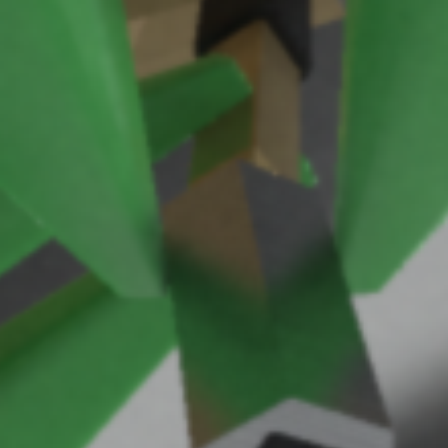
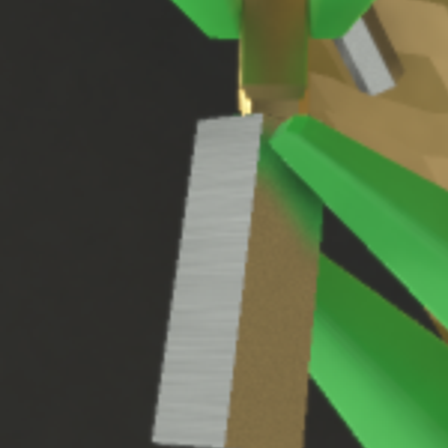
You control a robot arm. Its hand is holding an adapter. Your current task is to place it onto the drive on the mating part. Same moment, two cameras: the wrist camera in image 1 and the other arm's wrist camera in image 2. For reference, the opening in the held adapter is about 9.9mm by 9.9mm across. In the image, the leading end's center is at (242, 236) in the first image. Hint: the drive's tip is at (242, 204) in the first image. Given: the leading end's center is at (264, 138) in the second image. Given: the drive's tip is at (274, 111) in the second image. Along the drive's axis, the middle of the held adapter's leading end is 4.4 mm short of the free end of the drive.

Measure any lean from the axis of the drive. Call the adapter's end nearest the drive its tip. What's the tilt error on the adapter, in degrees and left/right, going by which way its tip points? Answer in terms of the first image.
8° left

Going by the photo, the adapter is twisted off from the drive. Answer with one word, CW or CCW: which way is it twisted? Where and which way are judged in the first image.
CCW

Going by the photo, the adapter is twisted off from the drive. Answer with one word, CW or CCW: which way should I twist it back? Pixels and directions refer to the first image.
CW
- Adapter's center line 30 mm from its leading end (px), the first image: (279, 413)
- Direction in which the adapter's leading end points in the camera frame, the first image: [-0.14, -0.64, 0.75]
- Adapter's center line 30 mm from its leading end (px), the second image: (238, 368)
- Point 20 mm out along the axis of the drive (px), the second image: (272, 251)
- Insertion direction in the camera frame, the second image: [0.00, -0.88, 0.47]
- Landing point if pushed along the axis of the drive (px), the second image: (265, 109)
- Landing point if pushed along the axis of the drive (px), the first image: (244, 215)

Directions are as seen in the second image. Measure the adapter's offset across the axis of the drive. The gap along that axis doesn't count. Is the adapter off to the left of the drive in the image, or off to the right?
It's off to the left.

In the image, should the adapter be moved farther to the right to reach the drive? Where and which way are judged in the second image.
Yes
